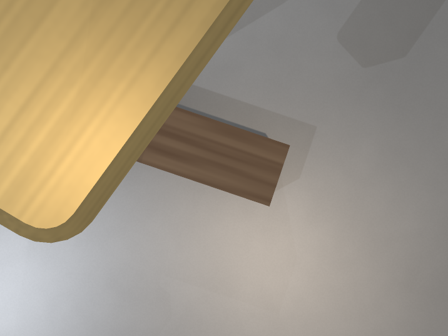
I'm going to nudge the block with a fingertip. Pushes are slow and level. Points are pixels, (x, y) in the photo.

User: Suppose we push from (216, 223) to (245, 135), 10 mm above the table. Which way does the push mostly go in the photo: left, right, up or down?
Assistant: up

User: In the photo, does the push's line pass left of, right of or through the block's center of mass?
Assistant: Right of it

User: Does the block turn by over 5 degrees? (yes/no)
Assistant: yes
